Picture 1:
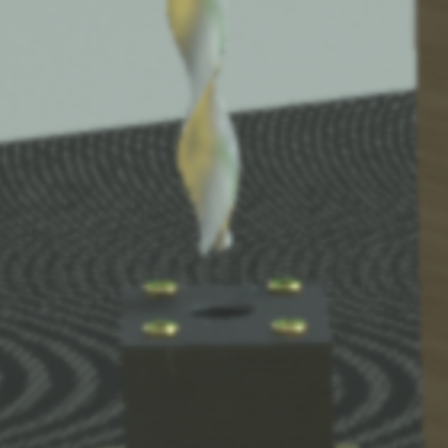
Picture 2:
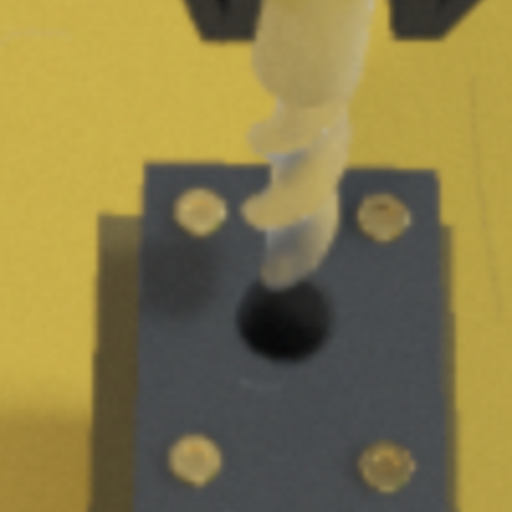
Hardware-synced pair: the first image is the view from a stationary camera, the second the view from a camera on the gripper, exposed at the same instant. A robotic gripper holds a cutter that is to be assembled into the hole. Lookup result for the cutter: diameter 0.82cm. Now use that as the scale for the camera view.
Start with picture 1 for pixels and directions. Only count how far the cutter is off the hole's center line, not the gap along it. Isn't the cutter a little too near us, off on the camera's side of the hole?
No

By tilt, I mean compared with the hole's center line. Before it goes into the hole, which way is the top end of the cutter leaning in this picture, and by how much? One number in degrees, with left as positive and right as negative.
2°

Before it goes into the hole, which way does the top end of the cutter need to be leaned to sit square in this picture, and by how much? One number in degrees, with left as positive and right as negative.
-2°

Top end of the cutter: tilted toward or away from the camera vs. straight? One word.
toward

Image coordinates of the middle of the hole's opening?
[219, 309]

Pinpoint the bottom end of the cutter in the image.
[215, 245]

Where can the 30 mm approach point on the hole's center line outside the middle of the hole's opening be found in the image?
[211, 94]

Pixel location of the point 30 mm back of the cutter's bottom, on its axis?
[198, 33]

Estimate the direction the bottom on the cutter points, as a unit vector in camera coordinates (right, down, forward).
[0.00, 0.89, 0.45]

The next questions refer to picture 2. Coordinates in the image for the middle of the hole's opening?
[283, 315]

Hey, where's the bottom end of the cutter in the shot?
[286, 249]

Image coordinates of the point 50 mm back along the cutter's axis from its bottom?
[305, 66]

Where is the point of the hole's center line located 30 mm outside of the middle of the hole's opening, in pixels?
[306, 193]

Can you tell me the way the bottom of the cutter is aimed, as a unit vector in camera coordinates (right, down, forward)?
[0.07, 0.32, 0.94]

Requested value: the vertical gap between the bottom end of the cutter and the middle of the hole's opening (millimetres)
8.4 mm

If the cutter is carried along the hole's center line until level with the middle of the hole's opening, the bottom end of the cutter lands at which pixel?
[280, 281]

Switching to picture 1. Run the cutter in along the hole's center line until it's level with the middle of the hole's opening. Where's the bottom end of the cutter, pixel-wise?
[217, 304]
